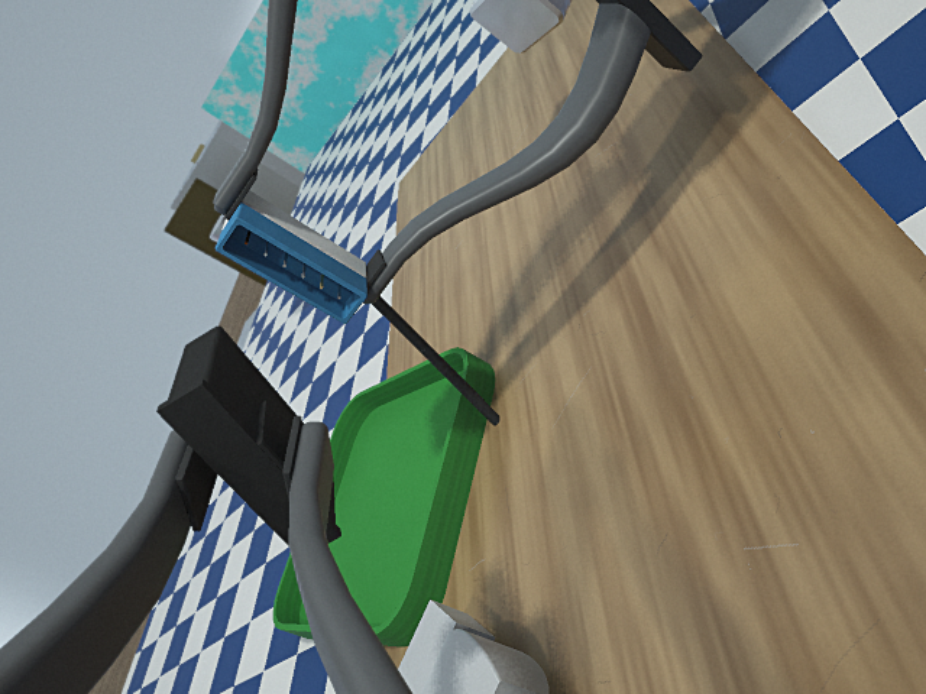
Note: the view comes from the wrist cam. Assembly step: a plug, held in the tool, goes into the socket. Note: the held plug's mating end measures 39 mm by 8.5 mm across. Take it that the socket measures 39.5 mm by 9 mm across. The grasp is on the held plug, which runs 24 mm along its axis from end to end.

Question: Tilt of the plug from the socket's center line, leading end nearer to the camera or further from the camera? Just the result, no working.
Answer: Further

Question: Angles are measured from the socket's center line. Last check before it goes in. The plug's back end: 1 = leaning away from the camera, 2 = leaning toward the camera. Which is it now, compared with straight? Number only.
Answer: 2

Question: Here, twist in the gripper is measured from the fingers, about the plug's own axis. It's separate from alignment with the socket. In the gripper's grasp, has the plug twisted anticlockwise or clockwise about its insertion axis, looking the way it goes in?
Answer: Anticlockwise

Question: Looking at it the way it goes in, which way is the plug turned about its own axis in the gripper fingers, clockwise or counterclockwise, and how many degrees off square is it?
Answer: 27.3° counterclockwise

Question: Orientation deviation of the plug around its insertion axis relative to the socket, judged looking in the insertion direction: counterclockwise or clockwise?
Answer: clockwise

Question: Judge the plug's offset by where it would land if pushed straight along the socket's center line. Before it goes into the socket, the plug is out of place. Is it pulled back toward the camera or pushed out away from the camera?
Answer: Pulled back
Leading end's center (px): (263, 405)
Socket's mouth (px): (293, 273)
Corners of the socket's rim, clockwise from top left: (238, 223), (361, 297), (344, 319), (221, 249)
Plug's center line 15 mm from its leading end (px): (258, 447)
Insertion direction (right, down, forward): [-0.12, -0.52, 0.84]
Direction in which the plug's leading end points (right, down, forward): [-0.17, -0.46, 0.87]
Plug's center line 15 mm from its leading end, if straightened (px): (255, 452)
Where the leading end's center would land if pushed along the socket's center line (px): (285, 268)
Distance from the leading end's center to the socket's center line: 0.26 cm
